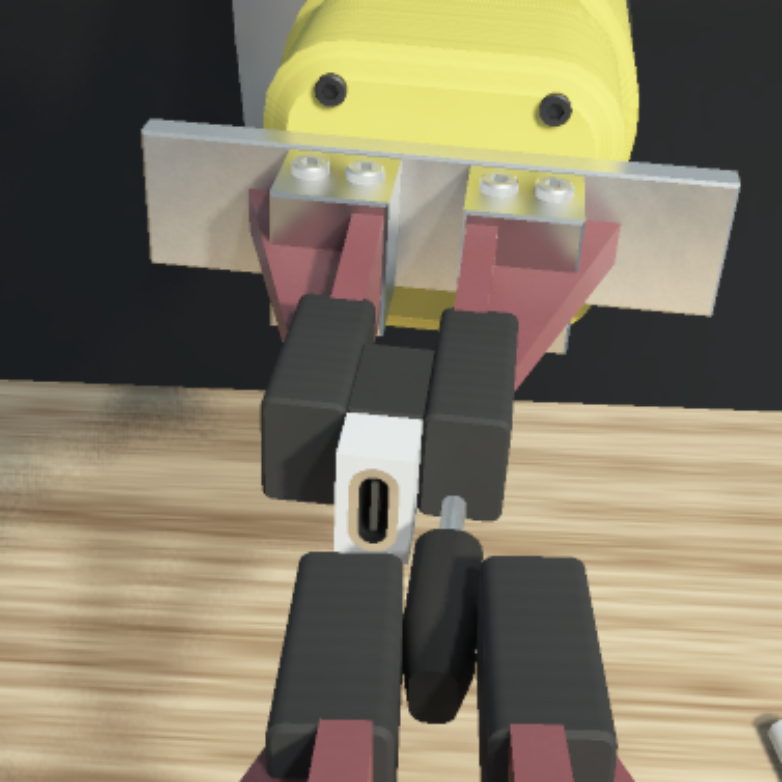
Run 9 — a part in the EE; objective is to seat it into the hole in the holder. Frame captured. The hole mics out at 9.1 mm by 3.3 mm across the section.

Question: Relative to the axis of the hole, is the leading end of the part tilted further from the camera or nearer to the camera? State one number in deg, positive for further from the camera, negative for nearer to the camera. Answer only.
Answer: 0.0
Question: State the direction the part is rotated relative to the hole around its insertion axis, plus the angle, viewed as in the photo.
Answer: counterclockwise, 3.1°
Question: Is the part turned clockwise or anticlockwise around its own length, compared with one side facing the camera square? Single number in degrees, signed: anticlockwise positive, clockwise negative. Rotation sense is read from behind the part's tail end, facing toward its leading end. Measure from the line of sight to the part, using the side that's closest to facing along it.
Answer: 4.2
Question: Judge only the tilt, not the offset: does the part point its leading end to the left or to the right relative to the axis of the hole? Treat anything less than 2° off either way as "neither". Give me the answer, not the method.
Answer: neither
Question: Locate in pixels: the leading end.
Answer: [453, 524]
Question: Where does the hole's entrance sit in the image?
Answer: [373, 510]
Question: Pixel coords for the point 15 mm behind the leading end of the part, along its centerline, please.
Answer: [442, 619]
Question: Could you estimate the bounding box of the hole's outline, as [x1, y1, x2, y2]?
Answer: [357, 477, 389, 543]
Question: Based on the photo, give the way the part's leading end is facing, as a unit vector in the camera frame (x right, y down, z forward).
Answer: [0.11, -0.56, 0.82]
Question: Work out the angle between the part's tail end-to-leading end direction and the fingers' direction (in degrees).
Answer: 8.9
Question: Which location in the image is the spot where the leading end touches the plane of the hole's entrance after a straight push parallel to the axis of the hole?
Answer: [453, 523]
